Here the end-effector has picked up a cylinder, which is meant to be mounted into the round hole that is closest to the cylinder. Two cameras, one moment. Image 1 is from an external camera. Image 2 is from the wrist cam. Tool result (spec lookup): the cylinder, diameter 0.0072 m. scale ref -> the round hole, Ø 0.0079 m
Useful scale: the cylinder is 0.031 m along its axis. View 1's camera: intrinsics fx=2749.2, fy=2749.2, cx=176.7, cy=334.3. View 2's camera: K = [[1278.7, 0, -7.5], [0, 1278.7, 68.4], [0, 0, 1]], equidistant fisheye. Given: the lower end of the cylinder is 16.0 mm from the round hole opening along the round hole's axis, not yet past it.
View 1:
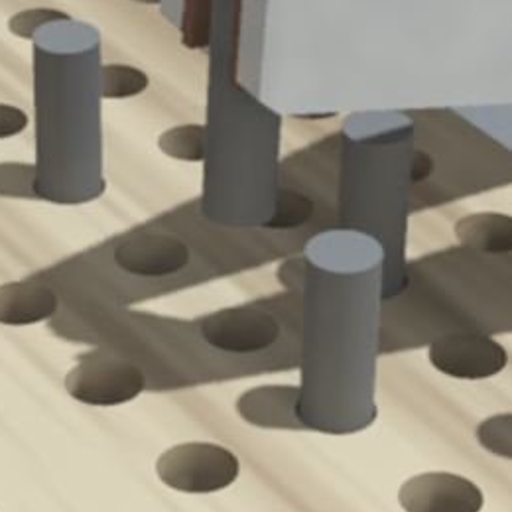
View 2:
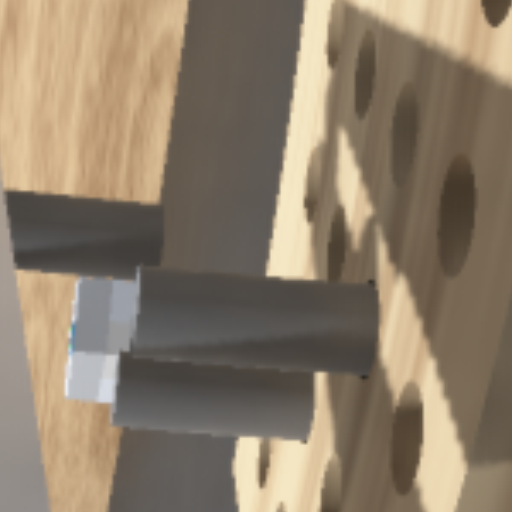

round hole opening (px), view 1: (240, 329)
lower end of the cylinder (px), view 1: (238, 209)
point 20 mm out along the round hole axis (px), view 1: (244, 159)
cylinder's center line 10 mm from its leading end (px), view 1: (243, 116)
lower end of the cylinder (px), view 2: (157, 243)
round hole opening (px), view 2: (336, 248)
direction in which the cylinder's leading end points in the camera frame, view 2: [0.99, 0.10, -0.01]
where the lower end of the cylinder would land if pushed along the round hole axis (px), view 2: (330, 258)
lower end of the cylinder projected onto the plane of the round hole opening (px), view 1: (235, 344)
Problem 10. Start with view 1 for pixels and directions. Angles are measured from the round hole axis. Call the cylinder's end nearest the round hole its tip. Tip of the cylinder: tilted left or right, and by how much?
Left by 2°
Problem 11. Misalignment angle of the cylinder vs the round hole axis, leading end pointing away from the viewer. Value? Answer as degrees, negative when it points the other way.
-3
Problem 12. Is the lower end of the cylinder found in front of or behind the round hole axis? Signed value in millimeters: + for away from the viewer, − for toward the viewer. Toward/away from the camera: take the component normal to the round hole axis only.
-3
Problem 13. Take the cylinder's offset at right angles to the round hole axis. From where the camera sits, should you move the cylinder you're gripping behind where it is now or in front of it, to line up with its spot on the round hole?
Behind
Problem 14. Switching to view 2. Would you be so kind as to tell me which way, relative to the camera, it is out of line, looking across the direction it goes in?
Away from the camera
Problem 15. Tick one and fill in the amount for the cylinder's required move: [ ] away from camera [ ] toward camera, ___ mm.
Toward camera, 2 mm
